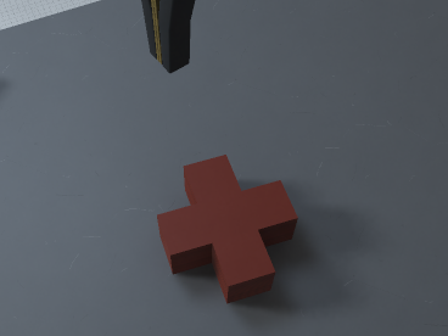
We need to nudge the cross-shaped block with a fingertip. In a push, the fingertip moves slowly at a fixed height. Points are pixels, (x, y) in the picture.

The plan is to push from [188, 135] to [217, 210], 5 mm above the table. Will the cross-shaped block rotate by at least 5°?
No.
